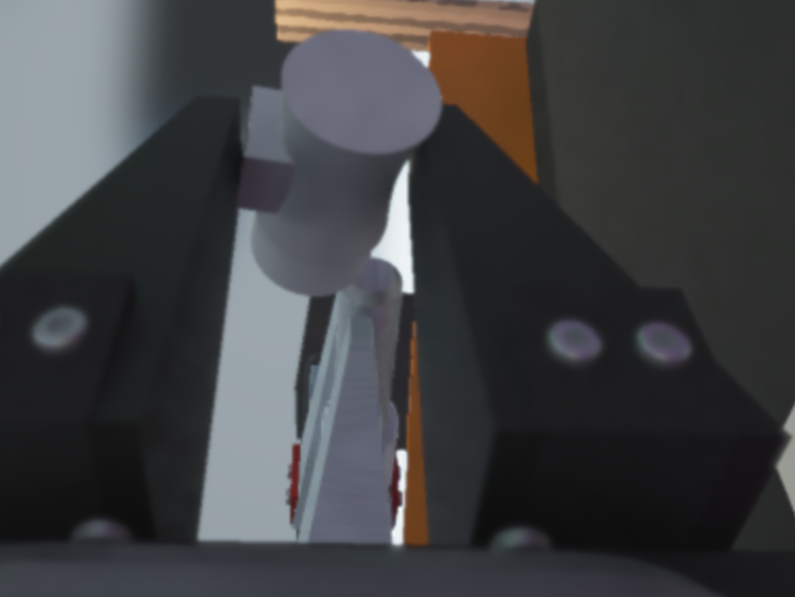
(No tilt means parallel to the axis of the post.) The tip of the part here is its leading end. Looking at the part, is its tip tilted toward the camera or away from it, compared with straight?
away
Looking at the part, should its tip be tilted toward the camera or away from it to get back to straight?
toward
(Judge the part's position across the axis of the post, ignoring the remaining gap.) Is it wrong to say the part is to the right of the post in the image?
Yes
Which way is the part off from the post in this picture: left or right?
left
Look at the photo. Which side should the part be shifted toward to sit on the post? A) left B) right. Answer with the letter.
B
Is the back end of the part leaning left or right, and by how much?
Right, 11°
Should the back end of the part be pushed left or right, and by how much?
Left, 11°
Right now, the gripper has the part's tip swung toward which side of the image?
Left
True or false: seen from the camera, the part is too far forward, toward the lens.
False
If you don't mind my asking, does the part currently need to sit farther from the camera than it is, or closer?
closer
